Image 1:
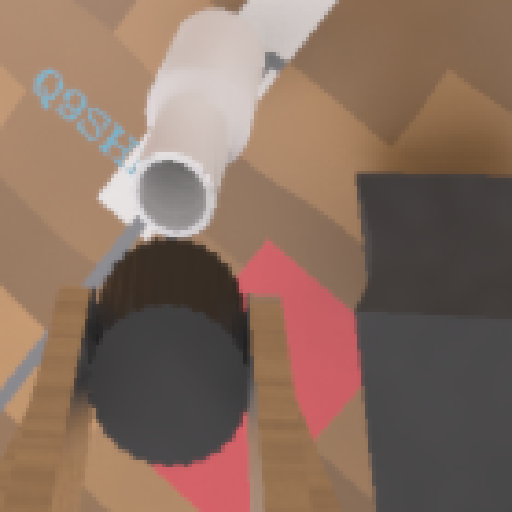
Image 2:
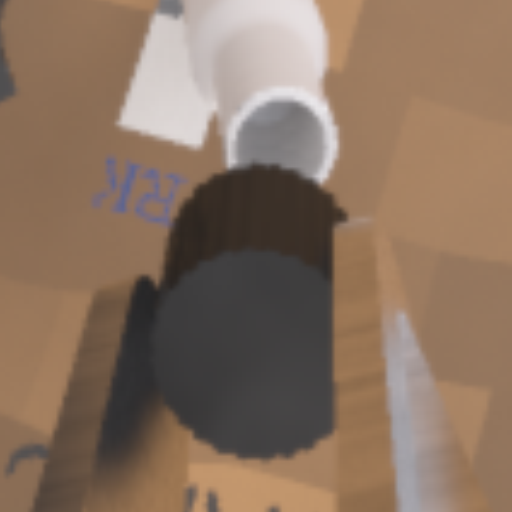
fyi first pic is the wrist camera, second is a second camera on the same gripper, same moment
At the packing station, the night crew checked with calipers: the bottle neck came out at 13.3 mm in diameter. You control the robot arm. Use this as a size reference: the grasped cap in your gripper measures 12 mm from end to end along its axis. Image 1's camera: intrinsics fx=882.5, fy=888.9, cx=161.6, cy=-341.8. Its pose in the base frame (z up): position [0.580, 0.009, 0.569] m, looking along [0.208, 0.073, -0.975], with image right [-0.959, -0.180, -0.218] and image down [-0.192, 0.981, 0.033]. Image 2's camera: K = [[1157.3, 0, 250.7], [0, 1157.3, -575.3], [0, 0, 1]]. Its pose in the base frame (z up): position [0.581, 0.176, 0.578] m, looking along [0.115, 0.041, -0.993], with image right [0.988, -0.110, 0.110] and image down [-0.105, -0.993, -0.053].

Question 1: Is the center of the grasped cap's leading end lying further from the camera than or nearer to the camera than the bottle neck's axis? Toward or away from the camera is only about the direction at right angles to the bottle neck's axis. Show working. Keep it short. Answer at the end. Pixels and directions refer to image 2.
Image 2: leading end at (262, 258), bottle neck at (281, 146)
Image 1: leading end at (172, 310), bottle neck at (171, 195)
Let g be the gap along the axis, d the offset away from image 2's camera, and s the offset to the right in image 2
s ≈ -4.4 mm
In image 2 it looks 8.5 mm out along the axis: 0.5 g + 0.87 d + 0.02 s = 8.5
In image 1 it looks 11.7 mm out along the axis: 0.57 g - 0.8 d + 0.18 s = 11.7
Solving: g = 19.8 mm, d = -1.5 mm
So: nearer
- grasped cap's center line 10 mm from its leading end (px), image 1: (168, 374)
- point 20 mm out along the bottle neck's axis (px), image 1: (139, 292)
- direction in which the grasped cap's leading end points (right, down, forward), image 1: [0.05, -0.01, 1.00]
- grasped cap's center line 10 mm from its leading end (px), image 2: (257, 339)
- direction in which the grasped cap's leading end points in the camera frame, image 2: [0.05, -0.01, 1.00]
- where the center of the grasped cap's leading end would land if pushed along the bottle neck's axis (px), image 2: (241, 144)
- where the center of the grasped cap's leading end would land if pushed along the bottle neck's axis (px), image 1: (199, 211)
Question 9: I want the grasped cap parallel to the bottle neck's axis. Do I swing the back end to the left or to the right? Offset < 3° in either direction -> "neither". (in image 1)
left
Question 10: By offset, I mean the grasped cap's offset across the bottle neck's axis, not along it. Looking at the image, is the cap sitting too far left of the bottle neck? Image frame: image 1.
No
